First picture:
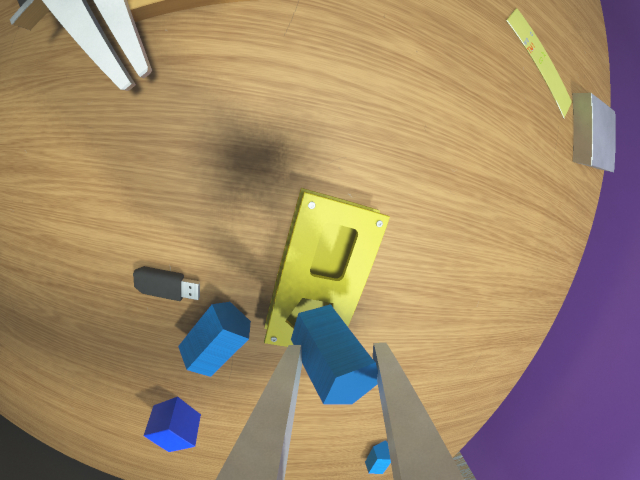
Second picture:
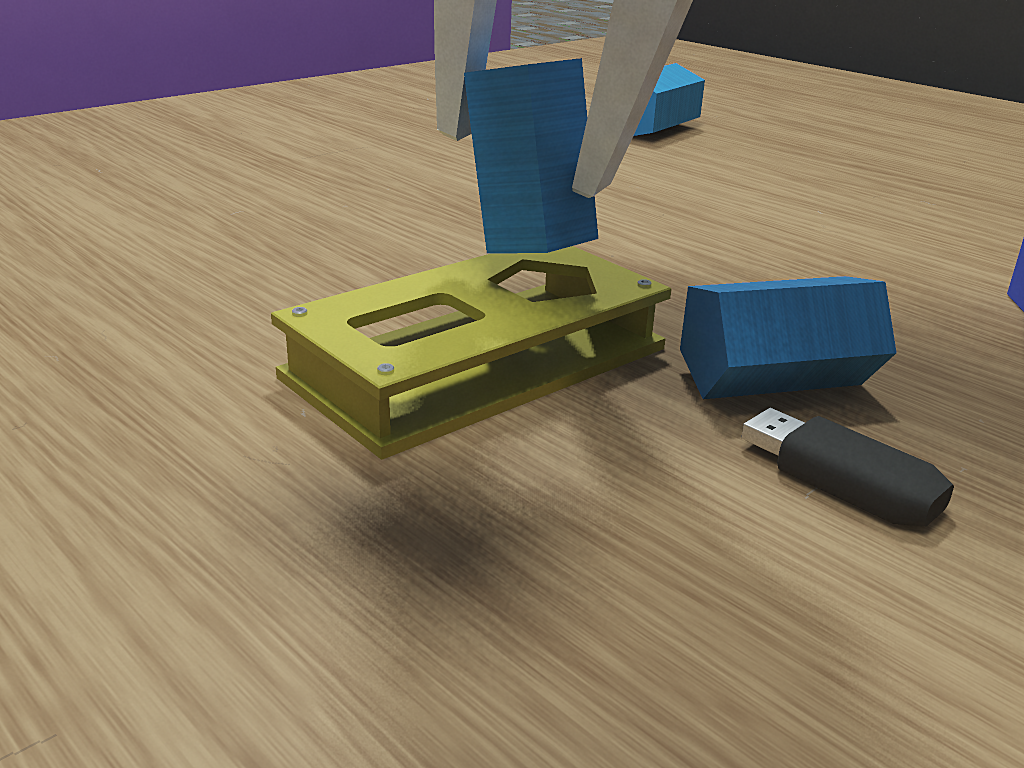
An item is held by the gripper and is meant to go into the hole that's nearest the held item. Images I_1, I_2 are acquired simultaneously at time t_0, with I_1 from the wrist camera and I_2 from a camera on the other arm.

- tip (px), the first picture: [315, 326]
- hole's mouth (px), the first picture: [312, 318]
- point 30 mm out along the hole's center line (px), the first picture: [319, 350]
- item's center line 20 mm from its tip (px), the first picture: [329, 348]
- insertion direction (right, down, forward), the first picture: [-0.16, -0.31, 0.94]
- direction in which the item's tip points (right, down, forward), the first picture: [-0.38, -0.37, 0.85]
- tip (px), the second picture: [540, 243]
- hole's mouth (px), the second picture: [545, 279]
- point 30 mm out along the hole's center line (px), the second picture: [550, 177]
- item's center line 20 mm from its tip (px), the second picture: [532, 171]
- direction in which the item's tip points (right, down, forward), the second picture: [0.12, 0.95, 0.29]
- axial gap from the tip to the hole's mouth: 11.7 mm
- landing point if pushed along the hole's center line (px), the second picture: [538, 282]
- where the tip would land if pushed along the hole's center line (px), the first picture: [312, 315]
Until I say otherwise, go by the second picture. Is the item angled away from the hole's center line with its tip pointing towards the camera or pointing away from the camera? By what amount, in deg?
10.9° towards
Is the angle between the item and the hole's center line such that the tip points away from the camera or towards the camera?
towards
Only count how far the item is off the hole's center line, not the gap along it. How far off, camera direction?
2.1 mm too close to the camera.
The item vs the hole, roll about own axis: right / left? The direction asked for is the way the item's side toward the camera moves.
right
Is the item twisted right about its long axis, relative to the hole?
yes
